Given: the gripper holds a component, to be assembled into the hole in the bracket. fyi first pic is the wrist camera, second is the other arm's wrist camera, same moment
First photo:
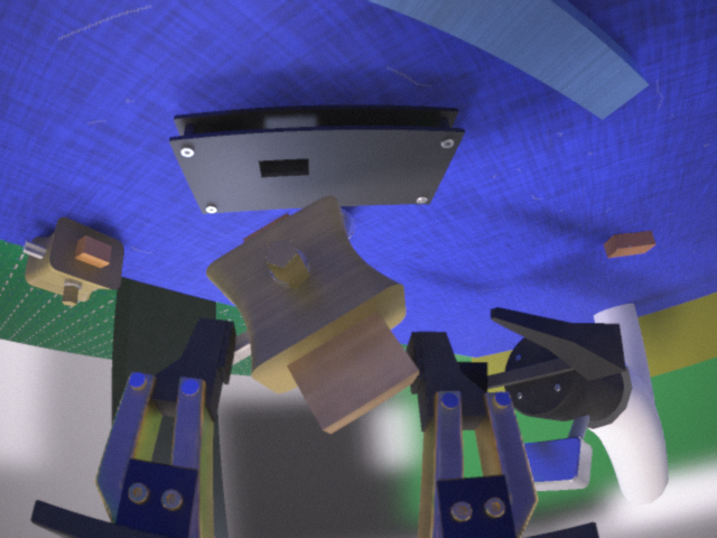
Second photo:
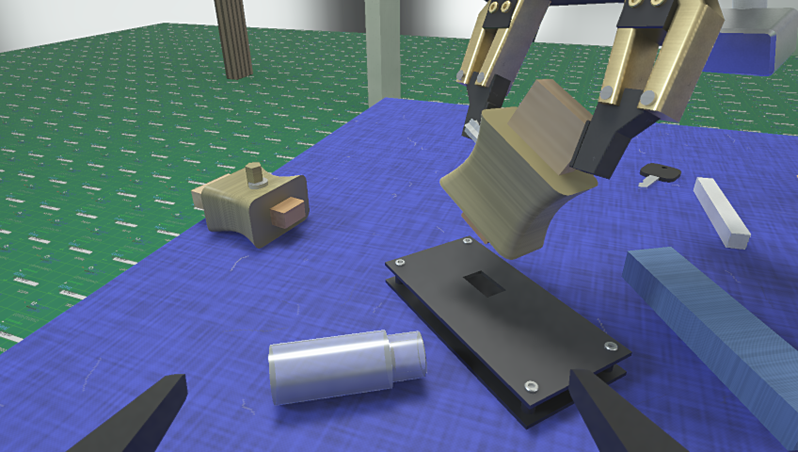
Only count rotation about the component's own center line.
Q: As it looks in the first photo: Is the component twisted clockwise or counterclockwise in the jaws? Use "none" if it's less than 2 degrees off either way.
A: Counterclockwise
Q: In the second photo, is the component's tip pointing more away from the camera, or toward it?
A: Away
